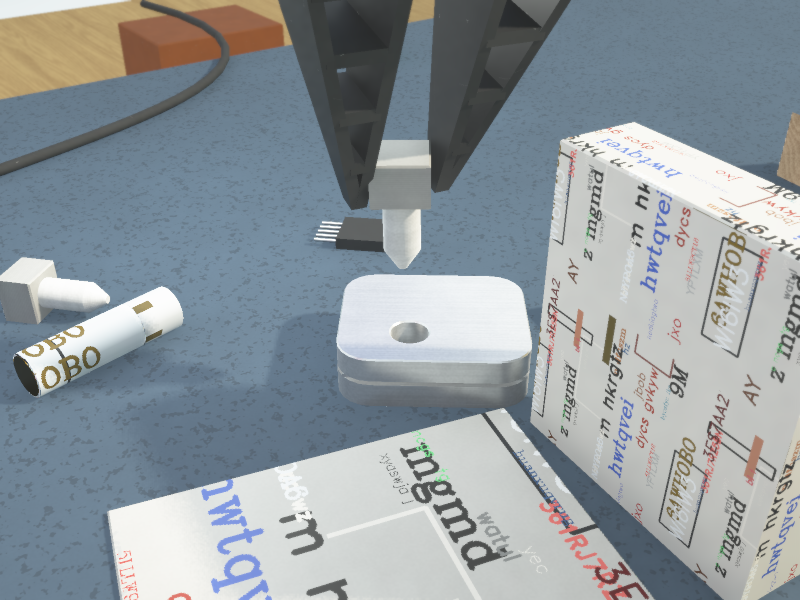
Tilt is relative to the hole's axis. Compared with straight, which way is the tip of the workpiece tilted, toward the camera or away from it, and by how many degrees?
Away from the camera, 4°

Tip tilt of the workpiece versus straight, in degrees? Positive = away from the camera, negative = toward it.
+4°

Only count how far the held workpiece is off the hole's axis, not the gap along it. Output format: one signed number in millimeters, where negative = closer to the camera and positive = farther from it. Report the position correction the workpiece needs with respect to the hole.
2.5

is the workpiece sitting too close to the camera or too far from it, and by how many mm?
too close to the camera, 2.5 mm

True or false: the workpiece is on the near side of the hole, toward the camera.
True

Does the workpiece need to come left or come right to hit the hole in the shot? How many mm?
Right, 2.1 mm

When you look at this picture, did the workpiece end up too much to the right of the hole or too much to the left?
left
